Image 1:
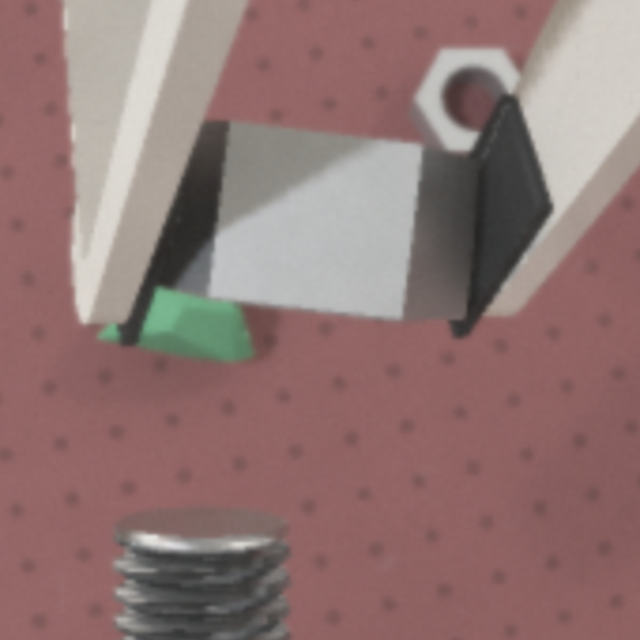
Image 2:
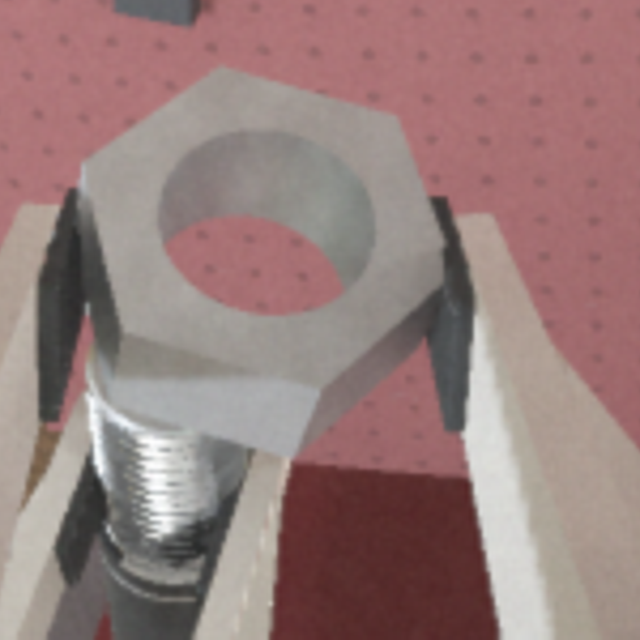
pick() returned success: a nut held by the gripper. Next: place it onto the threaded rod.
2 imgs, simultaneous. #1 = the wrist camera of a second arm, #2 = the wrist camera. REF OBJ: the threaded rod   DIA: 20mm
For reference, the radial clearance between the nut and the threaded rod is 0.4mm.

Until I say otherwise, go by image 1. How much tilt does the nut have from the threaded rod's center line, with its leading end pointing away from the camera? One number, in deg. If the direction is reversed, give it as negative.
+1

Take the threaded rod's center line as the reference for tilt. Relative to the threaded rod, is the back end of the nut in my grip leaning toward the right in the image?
Yes

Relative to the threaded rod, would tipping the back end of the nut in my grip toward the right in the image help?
No

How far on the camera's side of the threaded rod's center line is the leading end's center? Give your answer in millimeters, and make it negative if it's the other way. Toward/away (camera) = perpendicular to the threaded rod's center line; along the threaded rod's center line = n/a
+3.2

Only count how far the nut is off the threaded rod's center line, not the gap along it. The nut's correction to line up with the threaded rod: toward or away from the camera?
Away

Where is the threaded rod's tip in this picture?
[201, 521]

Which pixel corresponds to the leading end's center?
[293, 299]

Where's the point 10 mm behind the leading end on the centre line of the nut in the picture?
[305, 205]

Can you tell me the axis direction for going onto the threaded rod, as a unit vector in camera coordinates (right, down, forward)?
[0.00, 1.00, -0.06]

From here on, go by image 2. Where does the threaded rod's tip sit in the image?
[169, 363]

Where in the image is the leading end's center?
[244, 300]

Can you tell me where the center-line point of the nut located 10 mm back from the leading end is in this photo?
[257, 254]

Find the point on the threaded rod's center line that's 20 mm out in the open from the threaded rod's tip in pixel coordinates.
[165, 274]

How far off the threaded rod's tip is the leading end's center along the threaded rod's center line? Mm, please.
24.3 mm

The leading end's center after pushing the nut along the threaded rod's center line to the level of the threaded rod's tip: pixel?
[241, 407]

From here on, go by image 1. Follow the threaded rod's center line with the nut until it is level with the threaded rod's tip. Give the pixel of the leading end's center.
[292, 527]
